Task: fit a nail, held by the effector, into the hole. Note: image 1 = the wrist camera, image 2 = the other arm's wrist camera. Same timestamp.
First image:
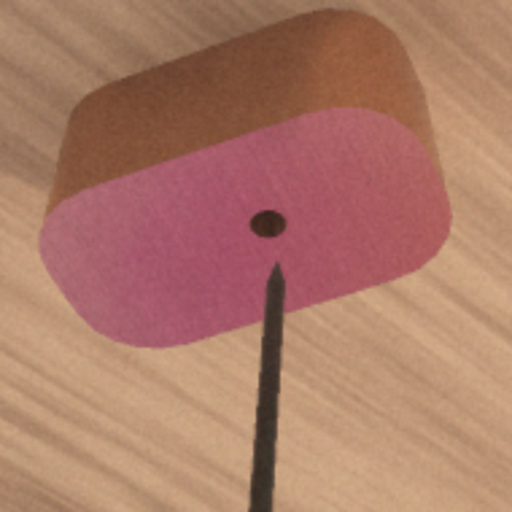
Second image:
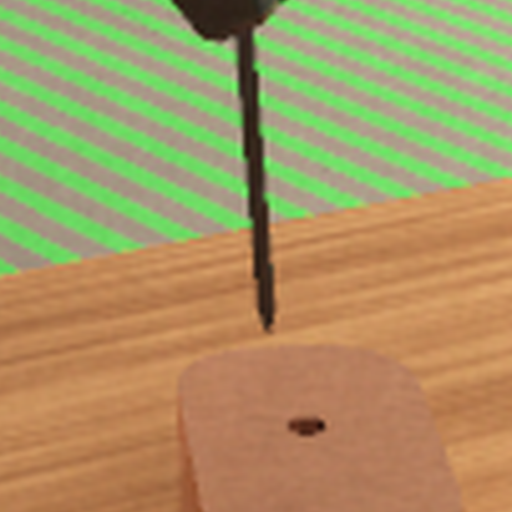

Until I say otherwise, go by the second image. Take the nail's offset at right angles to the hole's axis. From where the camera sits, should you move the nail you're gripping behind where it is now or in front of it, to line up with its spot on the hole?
In front
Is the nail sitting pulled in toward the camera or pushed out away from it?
Pushed out away from the camera, 2.2 mm.
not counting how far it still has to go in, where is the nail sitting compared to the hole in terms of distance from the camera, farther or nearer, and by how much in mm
farther, 2.2 mm
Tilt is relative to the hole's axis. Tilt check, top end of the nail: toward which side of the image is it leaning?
Left
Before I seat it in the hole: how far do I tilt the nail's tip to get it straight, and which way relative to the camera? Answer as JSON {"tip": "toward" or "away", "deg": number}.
{"tip": "toward", "deg": 2.9}
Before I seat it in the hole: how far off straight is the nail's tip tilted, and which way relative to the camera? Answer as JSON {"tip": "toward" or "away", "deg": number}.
{"tip": "away", "deg": 2.9}
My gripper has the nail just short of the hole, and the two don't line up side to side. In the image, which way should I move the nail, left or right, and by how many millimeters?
Right, 4.3 mm
